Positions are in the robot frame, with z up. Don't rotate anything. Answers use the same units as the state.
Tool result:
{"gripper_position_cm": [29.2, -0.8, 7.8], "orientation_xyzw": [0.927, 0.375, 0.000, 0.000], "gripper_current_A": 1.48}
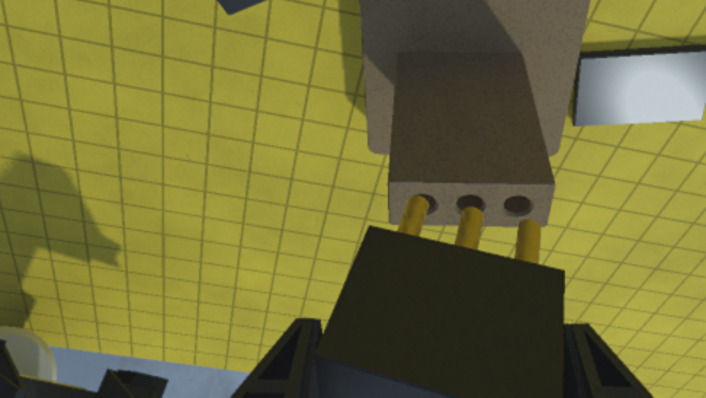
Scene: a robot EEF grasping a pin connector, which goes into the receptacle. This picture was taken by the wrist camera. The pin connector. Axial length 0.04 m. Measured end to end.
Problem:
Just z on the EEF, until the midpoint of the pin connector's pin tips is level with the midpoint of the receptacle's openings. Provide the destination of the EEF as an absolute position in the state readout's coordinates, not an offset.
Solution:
[29.2, -0.8, 6.3]
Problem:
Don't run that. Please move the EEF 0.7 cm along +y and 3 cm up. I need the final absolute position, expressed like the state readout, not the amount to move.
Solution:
[29.2, -0.1, 10.8]
